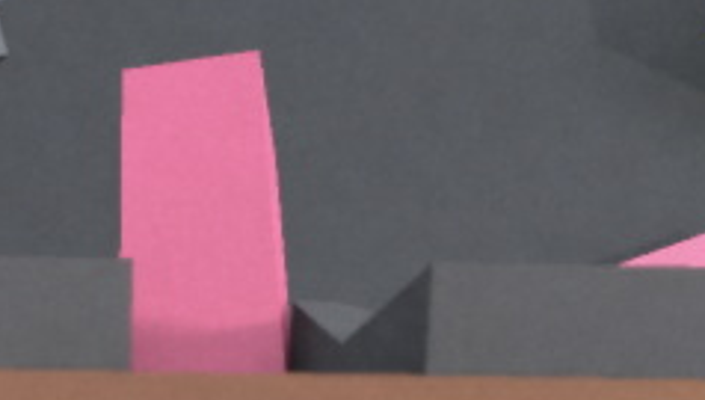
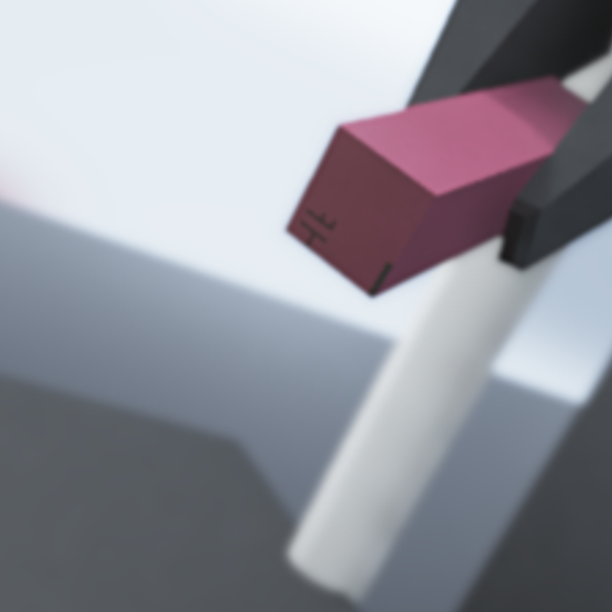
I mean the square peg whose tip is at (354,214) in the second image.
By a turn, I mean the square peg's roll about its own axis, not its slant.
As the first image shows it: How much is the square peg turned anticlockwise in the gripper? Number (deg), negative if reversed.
10.8
